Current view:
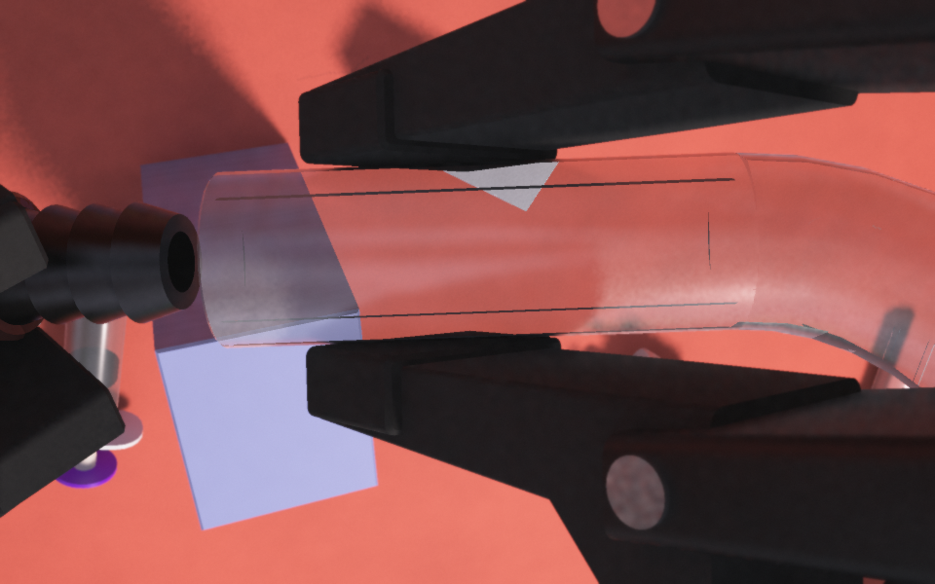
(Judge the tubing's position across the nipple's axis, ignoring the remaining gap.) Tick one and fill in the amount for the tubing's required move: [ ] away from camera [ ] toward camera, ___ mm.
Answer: Toward camera, 1.6 mm
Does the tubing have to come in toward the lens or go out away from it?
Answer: in
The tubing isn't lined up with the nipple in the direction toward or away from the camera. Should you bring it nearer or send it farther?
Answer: Nearer
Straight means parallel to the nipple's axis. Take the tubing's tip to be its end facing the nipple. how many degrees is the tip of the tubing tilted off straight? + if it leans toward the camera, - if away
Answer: +7°
